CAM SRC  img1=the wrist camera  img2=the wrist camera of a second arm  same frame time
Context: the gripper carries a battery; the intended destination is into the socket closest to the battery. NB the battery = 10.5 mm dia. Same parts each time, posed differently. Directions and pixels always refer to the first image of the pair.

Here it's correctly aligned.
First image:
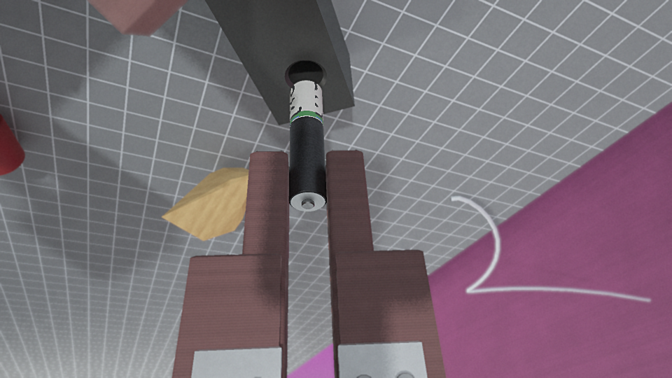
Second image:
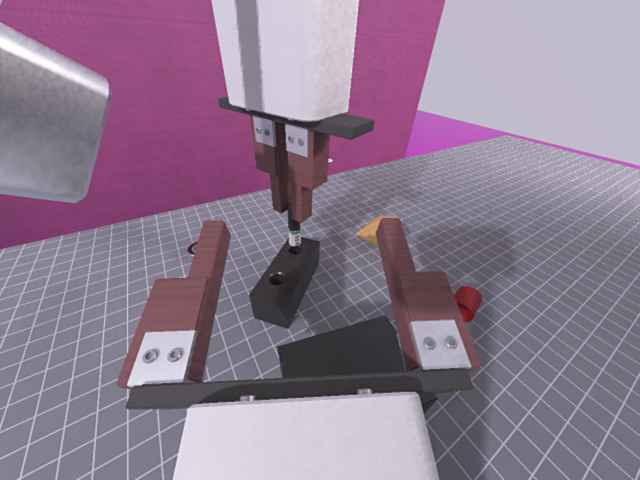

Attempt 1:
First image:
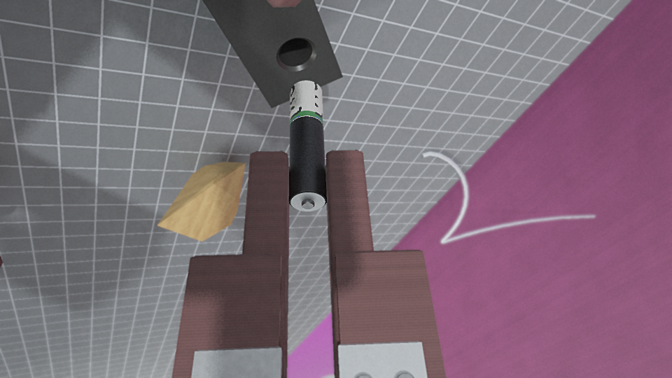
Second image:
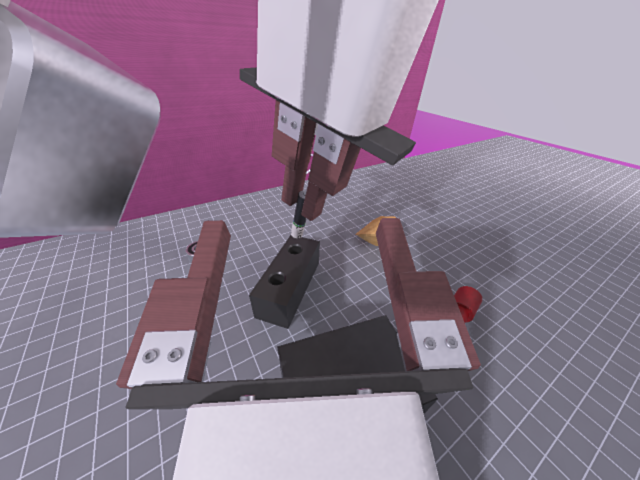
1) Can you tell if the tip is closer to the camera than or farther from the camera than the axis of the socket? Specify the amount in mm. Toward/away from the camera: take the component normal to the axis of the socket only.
1.5 mm farther
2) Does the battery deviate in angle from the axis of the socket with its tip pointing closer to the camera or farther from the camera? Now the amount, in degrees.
5° farther
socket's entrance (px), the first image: (296, 55)
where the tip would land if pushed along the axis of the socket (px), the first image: (294, 59)

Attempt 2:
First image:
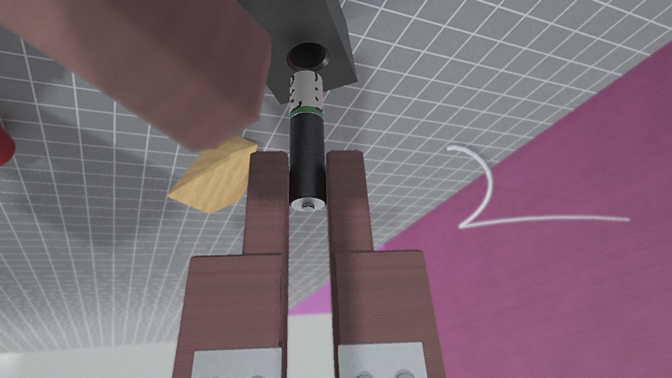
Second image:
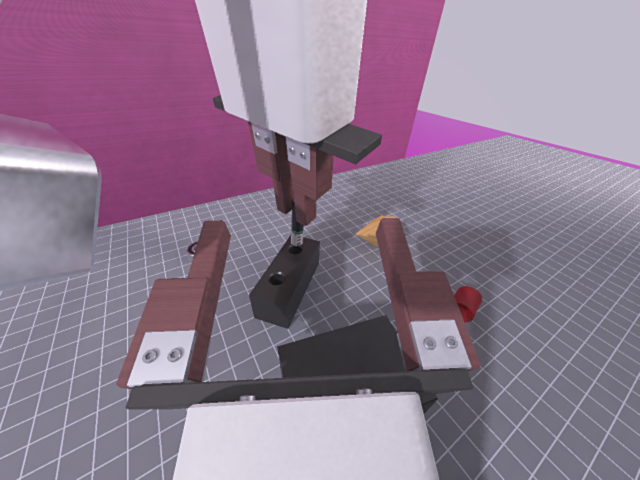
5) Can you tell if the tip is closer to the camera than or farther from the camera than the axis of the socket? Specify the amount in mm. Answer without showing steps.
0.4 mm farther
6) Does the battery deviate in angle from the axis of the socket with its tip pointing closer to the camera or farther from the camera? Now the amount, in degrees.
1° farther
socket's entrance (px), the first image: (308, 58)
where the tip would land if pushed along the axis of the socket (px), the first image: (303, 59)

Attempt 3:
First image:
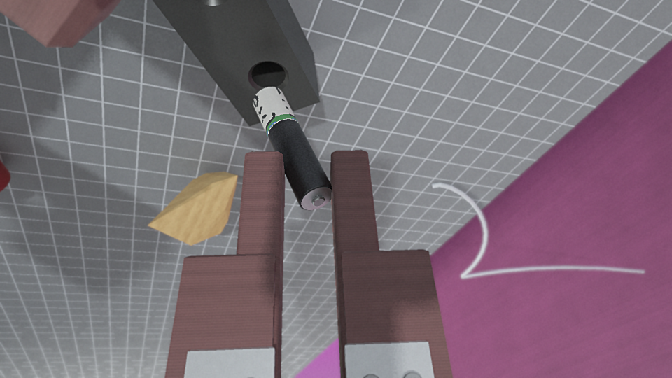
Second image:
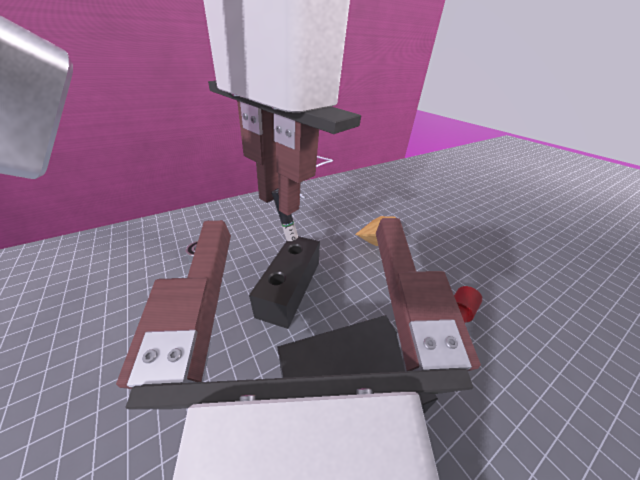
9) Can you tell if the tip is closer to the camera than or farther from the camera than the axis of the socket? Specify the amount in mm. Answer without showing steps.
3.2 mm closer
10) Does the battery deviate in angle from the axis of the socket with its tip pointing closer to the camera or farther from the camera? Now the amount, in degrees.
3° farther
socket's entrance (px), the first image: (268, 77)
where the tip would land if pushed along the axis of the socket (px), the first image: (267, 70)

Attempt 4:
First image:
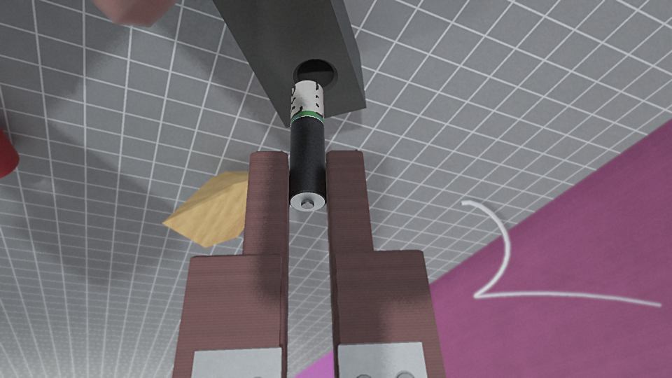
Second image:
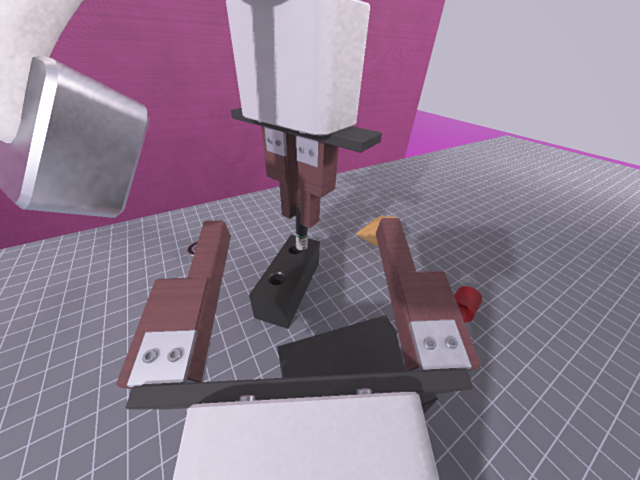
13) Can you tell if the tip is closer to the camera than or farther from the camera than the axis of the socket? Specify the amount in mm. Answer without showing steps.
6.1 mm farther
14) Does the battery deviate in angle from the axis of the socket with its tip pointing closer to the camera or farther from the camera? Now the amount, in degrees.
0°
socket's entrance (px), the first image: (315, 77)
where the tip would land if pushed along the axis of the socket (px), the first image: (307, 91)

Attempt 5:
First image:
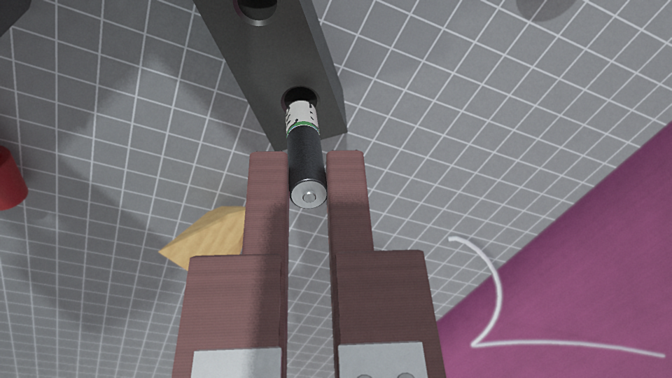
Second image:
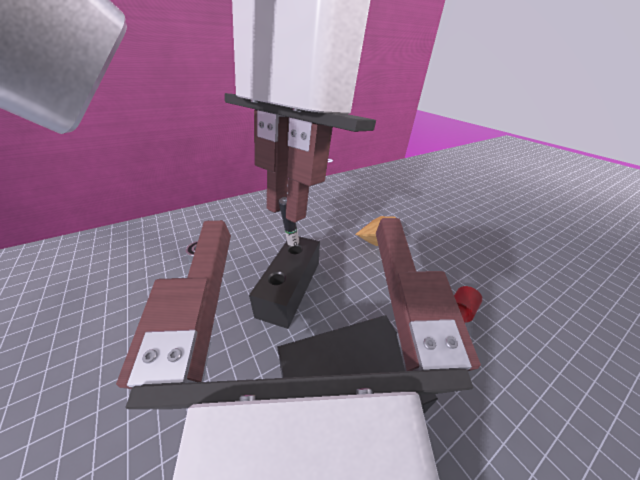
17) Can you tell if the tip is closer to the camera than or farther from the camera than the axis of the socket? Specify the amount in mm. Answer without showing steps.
1.8 mm closer
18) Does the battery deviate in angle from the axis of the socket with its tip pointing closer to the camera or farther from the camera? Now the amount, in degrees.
7° farther
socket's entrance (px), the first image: (300, 102)
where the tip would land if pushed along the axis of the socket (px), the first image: (301, 98)
